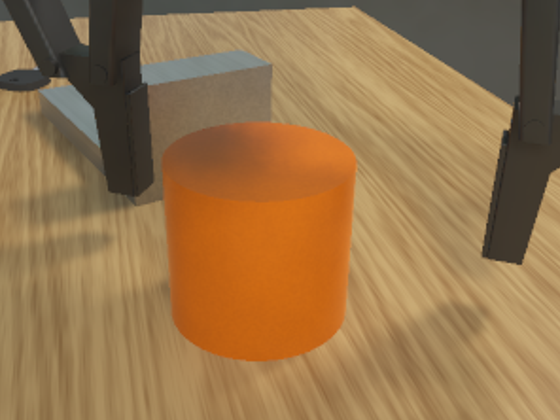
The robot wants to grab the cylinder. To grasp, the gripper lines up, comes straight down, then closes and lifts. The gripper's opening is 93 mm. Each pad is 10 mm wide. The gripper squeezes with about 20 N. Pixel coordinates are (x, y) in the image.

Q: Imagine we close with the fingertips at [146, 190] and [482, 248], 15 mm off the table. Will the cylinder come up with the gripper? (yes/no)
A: no
